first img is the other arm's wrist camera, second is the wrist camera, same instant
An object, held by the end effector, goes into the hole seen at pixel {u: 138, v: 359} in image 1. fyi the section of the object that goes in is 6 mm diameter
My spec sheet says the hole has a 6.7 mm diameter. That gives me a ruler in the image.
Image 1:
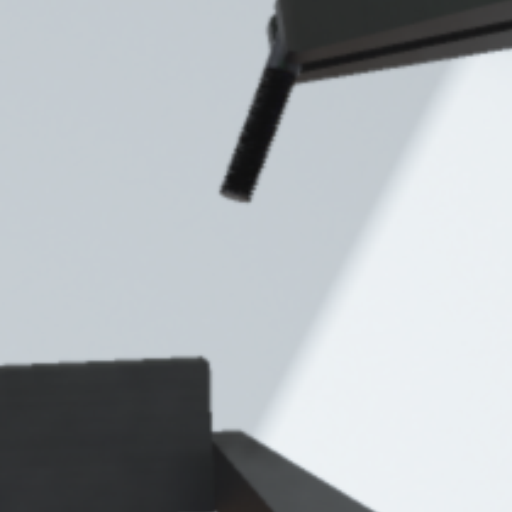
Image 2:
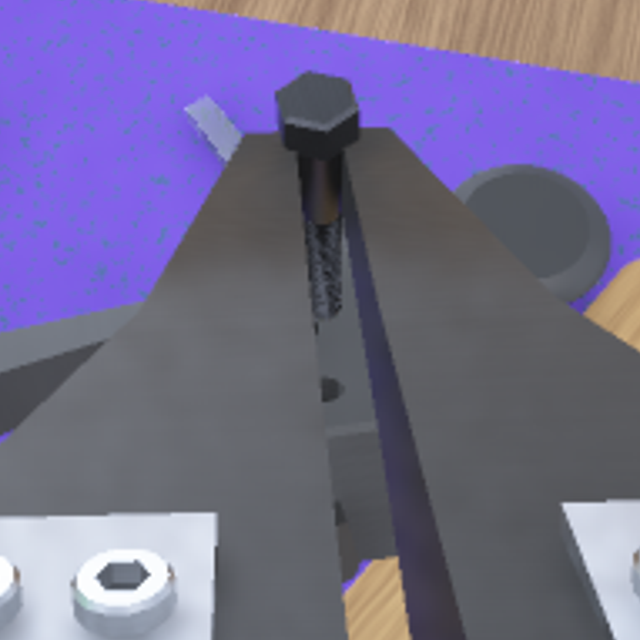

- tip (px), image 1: [234, 197]
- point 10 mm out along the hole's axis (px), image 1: [136, 303]
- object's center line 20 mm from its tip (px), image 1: [276, 84]
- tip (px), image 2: [321, 305]
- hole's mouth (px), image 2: [323, 389]
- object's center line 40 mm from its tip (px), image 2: [317, 113]
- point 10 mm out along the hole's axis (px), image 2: [321, 338]
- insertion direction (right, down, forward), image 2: [0.06, 0.92, 0.40]
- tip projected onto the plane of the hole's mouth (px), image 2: [326, 457]
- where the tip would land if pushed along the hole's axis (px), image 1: [238, 355]

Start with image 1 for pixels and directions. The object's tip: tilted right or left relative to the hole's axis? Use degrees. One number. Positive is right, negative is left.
-22

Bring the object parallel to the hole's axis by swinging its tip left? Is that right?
no

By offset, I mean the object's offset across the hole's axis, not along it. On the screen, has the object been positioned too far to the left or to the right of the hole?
It has been positioned too far to the right.

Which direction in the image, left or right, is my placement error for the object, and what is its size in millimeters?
Right, 17.4 mm
